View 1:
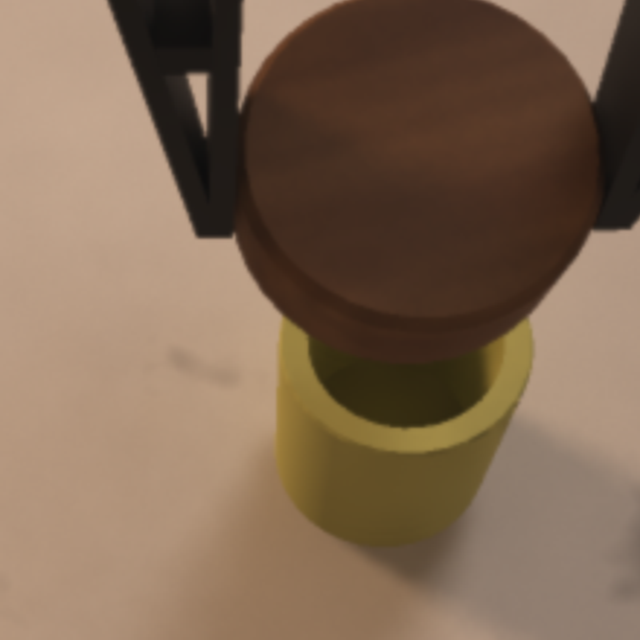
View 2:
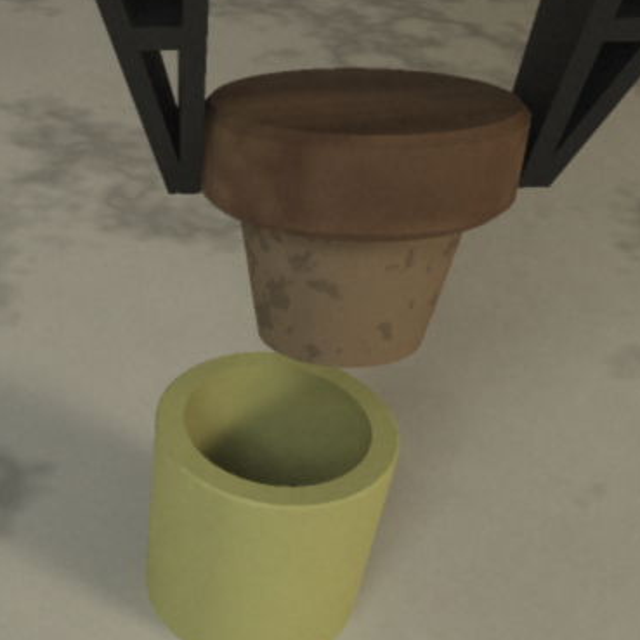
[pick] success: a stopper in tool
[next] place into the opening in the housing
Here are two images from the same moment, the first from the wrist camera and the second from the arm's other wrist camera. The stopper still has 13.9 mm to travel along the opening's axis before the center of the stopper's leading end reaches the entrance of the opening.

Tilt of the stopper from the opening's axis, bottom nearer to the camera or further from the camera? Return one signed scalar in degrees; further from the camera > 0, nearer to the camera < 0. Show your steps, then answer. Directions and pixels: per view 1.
If it were straight, the stopper would be seen about 35° from end-on
It's seen about 26° from end-on
Its back end leans 35 - 26 = 9° nearer to the camera, so its bottom points further from the camera
Answer: +9

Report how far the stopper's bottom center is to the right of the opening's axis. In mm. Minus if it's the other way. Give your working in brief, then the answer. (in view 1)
Bottom at (372, 274), opening at (405, 340)
Gap along the axis ≈ 13.9 mm
Pushed straight in, it lands at (361, 341)
Its miss has a component of 43.0 px to the left
Scale that way ≈ 8.34 px/mm
Offset = 43.0 / 8.34 = 5.2 mm
Answer: -5.2

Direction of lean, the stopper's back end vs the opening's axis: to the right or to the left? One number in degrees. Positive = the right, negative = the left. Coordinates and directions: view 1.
+6
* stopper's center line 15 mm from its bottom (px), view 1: (398, 208)
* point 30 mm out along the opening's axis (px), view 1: (444, 174)
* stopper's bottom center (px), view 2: (339, 331)
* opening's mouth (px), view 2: (277, 422)
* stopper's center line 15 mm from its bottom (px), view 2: (352, 201)
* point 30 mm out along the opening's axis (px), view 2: (316, 199)
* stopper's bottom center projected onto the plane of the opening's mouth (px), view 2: (319, 424)

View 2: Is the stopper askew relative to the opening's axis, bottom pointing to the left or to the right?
right

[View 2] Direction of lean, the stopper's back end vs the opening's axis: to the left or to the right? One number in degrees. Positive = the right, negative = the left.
-6
